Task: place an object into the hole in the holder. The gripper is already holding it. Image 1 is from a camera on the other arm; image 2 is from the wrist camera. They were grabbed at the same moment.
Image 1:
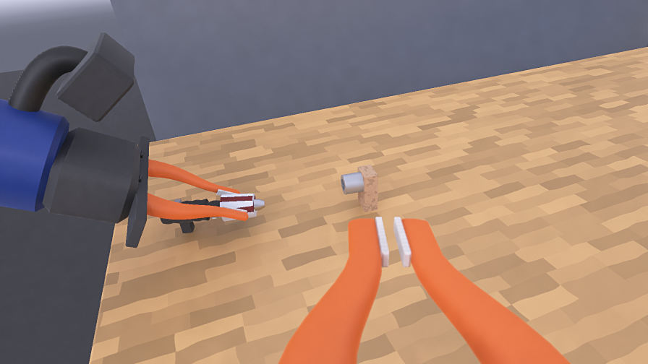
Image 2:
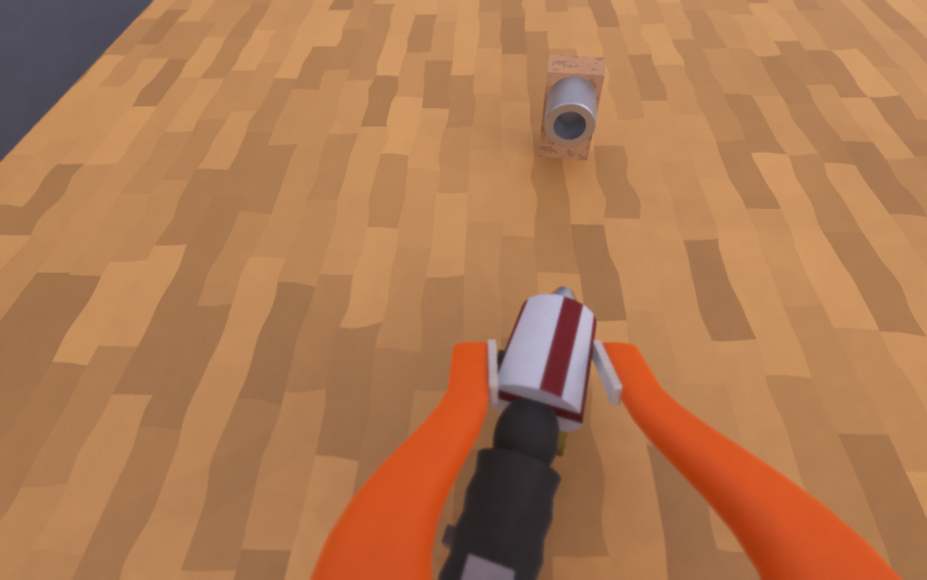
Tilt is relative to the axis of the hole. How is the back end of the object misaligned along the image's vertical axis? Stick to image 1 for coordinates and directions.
Tilted up
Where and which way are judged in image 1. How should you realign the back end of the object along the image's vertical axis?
Tilt it down
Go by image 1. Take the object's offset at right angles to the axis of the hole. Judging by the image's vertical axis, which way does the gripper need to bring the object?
Up
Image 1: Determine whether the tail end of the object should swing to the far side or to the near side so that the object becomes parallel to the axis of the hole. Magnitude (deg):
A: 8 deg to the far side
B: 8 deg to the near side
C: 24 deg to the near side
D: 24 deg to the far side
B
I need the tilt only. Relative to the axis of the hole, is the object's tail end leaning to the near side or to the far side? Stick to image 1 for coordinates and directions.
far side
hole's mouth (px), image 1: (343, 184)
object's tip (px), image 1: (264, 204)
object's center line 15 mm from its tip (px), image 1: (244, 206)
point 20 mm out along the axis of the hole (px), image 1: (317, 189)
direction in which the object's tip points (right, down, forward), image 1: [1.00, -0.09, 0.02]
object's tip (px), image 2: (564, 292)
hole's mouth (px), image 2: (569, 126)
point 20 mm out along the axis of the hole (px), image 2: (566, 168)
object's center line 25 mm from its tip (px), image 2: (540, 383)
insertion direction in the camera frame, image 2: [0.17, -0.79, 0.58]
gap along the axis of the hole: 61.5 mm
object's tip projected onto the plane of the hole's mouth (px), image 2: (575, 136)
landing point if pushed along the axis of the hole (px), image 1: (343, 190)
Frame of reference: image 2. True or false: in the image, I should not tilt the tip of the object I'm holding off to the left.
False
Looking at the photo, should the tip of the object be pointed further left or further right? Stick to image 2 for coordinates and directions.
It should be pointed further left.
